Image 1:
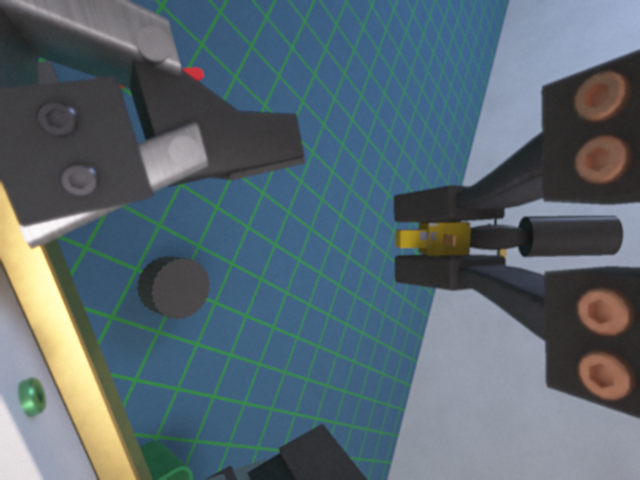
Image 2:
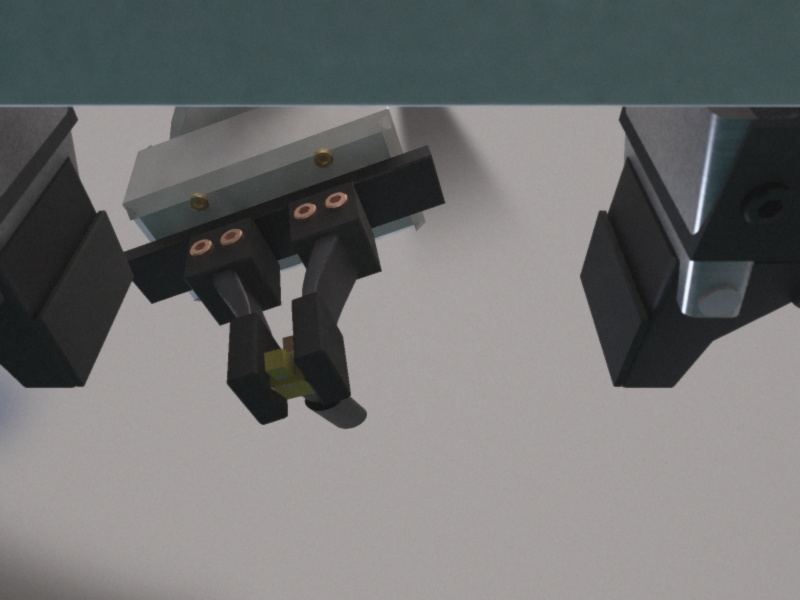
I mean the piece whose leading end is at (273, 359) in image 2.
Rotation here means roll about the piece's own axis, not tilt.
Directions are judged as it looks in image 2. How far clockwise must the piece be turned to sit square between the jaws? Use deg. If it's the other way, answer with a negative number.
-5
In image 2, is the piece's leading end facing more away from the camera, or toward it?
Toward
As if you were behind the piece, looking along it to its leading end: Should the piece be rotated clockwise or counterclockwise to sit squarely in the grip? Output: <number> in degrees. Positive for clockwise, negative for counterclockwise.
5
